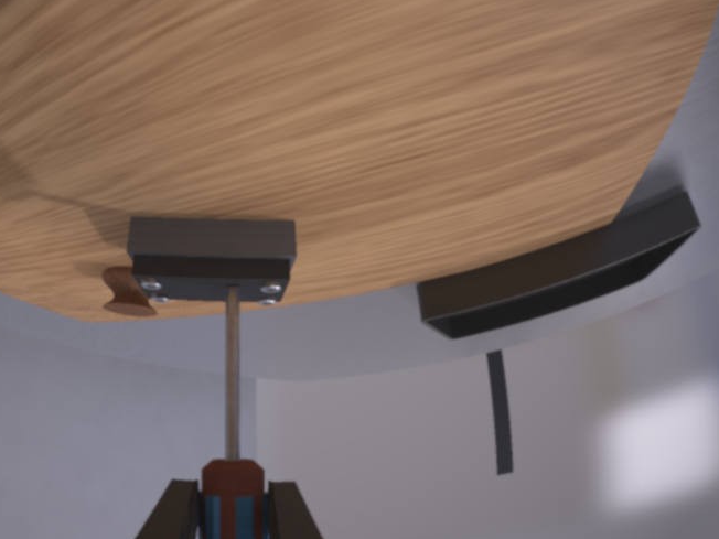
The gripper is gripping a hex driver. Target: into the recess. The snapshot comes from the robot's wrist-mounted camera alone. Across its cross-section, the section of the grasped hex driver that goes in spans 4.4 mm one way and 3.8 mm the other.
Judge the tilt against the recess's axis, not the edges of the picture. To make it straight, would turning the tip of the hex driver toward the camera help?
Yes
